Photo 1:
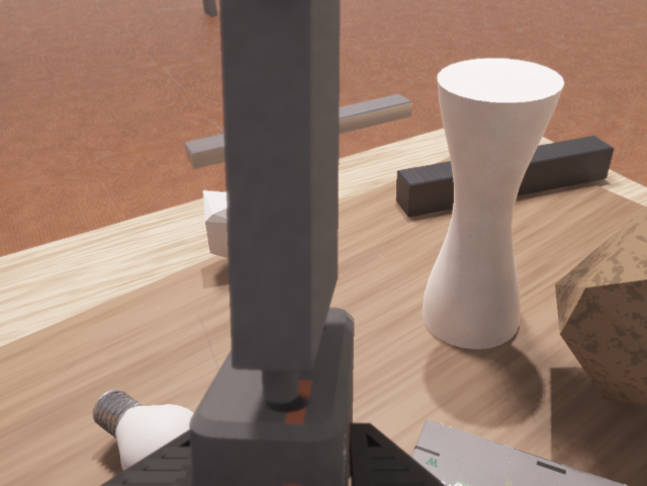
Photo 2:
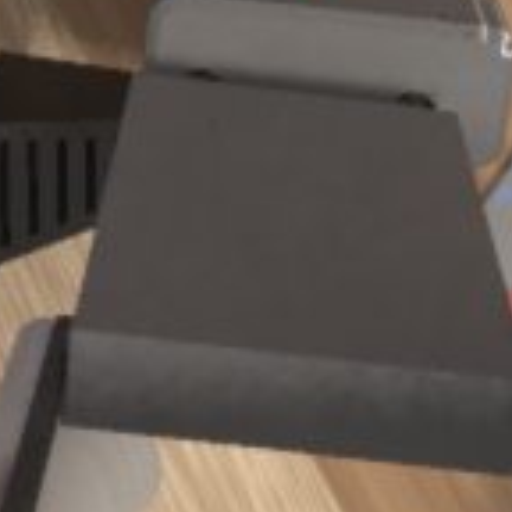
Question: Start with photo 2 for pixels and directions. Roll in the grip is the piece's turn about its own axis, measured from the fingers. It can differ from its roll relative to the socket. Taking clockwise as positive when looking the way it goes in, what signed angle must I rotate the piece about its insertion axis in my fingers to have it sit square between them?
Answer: -7°

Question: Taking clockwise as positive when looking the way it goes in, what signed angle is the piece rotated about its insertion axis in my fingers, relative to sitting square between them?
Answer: 7°

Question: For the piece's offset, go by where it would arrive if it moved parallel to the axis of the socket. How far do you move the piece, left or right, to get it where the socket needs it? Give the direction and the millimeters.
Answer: 2.2 mm right

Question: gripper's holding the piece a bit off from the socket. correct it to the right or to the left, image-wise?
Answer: to the right

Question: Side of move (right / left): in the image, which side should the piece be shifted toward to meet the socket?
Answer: Right
